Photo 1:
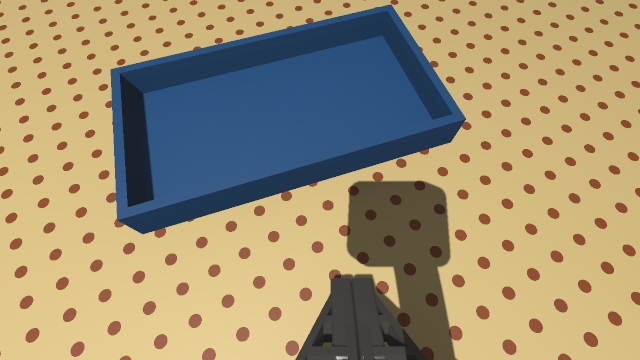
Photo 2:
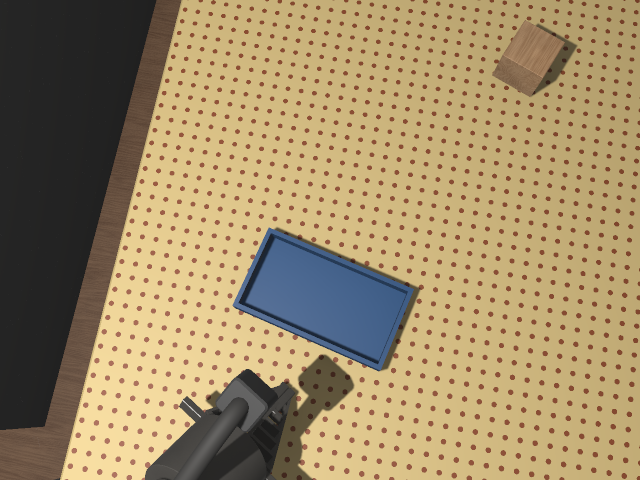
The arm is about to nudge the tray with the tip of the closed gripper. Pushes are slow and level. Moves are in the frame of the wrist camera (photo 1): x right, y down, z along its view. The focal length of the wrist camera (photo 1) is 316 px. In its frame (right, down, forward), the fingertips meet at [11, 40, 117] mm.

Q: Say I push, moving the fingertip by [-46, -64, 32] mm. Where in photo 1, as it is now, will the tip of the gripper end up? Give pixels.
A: [246, 128]

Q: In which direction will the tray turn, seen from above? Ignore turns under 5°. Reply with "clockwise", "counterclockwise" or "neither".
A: clockwise

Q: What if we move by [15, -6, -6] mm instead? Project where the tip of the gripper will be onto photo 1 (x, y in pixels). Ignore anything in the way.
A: [396, 275]
